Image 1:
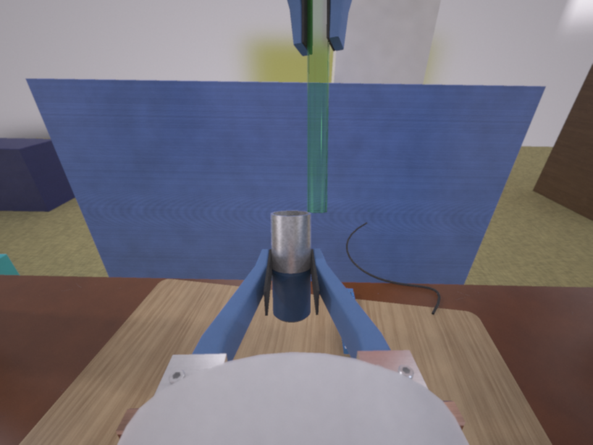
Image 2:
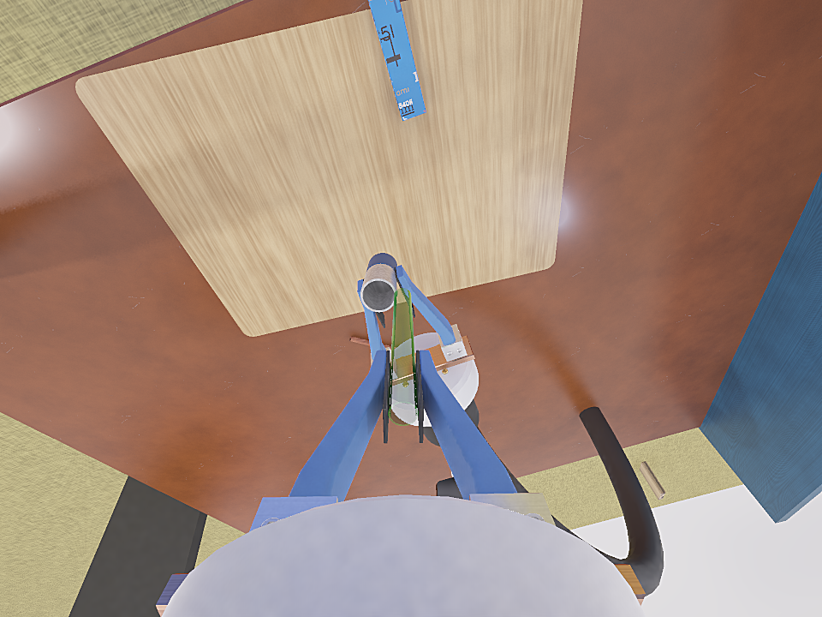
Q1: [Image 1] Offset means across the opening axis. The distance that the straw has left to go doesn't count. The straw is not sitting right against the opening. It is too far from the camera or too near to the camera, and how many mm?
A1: Too near to the camera, by 4.3 mm.
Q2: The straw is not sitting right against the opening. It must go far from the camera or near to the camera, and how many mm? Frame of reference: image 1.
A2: Far from the camera, by 4.3 mm.
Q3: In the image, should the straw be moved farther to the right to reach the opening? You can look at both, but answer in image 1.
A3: No
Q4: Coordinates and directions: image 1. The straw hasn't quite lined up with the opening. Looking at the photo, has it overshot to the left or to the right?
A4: It has overshot to the right.
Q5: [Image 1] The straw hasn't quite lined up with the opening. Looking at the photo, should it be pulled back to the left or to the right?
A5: It should be pulled back to the left.
